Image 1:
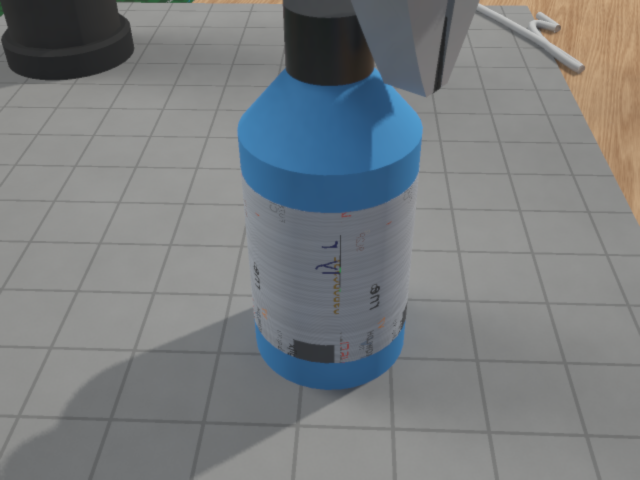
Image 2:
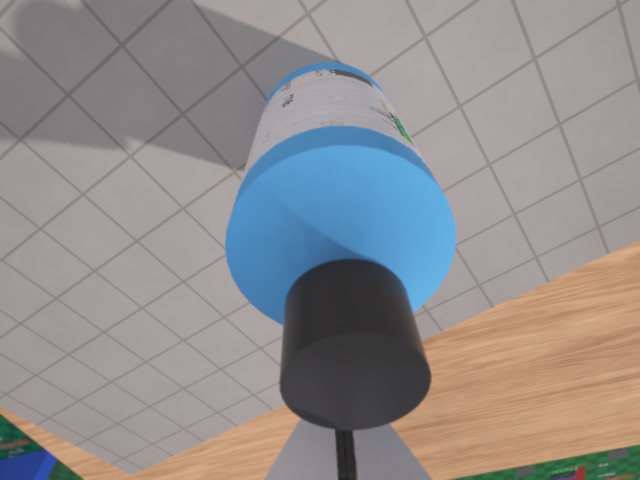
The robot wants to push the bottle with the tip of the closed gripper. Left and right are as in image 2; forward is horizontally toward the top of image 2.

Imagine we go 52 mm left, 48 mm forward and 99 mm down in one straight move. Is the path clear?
No
